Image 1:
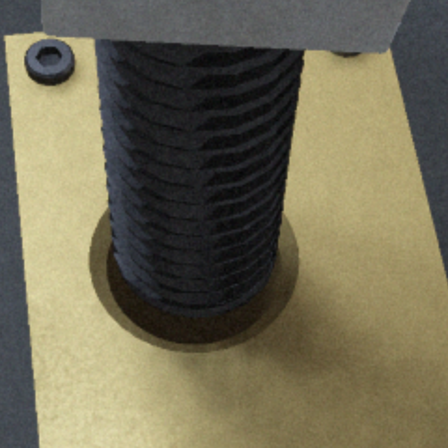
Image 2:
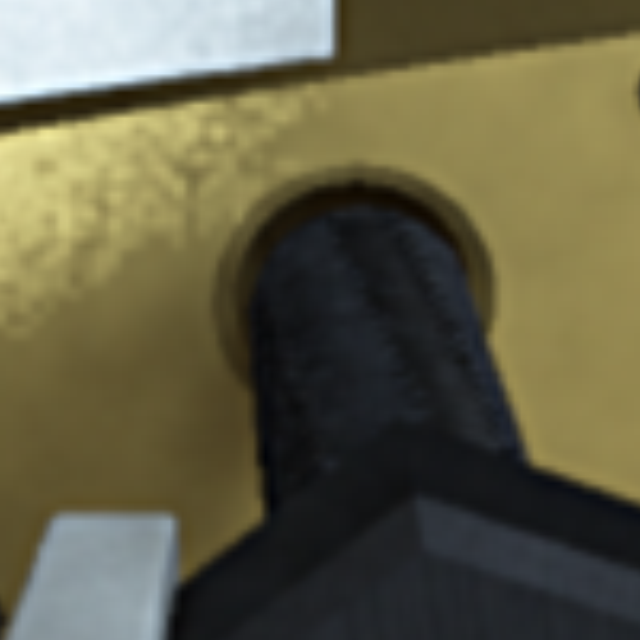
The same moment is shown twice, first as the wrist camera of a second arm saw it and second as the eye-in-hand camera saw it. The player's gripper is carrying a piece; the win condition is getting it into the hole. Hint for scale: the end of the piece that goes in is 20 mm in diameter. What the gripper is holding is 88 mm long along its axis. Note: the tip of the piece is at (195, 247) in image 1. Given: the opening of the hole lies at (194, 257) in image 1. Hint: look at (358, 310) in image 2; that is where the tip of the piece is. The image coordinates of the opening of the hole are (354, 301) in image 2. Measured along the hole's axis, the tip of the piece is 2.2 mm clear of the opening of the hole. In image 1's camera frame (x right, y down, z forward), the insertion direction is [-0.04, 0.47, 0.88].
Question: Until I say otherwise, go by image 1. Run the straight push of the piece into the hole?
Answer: Yes. It's lined up and straight, so slide it straight in.
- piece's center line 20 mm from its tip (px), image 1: (197, 155)
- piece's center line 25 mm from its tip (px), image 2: (379, 409)
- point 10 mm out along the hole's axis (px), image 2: (362, 338)
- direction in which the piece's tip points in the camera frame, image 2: [-0.10, -0.43, 0.90]
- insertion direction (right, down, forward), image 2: [-0.10, -0.43, 0.90]
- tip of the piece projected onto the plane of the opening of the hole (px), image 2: (356, 302)
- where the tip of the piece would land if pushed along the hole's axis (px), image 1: (195, 256)
